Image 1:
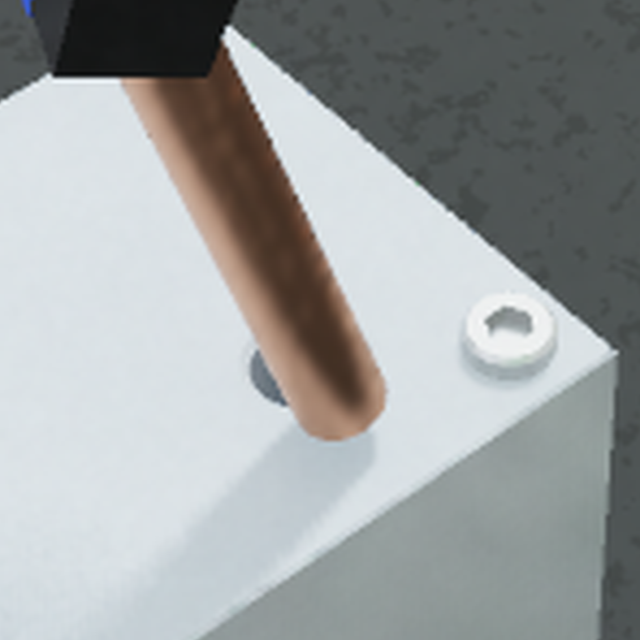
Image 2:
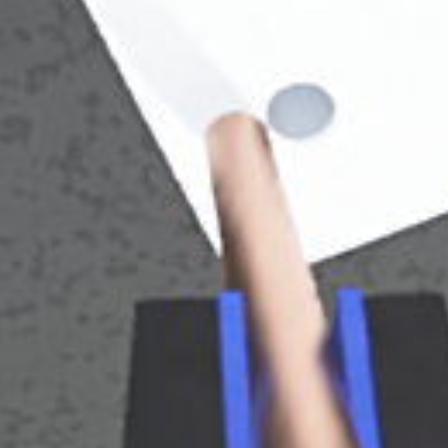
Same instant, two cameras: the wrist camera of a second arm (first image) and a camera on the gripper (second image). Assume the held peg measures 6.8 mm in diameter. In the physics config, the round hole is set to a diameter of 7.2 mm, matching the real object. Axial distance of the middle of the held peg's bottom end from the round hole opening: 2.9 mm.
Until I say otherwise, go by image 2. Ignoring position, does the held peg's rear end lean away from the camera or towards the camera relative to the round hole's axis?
Towards
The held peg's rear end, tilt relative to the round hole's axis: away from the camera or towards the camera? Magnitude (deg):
Towards, 15 degrees
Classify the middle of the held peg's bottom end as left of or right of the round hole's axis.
Left
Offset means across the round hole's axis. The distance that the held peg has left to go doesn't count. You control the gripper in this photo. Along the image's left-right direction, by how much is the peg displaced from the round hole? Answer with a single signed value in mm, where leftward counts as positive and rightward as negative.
+6.6 mm
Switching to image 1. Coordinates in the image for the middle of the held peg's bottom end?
[340, 399]
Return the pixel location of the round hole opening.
[299, 362]
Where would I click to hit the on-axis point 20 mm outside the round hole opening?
[290, 168]
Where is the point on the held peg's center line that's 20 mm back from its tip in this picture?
[255, 229]
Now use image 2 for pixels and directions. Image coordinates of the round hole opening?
[300, 115]
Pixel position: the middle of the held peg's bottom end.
[236, 143]
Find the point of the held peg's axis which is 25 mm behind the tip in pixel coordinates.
[258, 236]
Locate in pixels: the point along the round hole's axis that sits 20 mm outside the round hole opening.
[323, 236]
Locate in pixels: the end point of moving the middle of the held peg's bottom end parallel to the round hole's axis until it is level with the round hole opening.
[234, 127]
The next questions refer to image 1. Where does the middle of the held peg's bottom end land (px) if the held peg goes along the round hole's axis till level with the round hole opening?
[341, 426]
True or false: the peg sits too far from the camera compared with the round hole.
False
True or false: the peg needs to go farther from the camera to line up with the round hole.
True
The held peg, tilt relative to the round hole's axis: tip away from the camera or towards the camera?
Away
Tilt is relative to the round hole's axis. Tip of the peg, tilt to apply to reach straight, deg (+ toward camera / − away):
4°
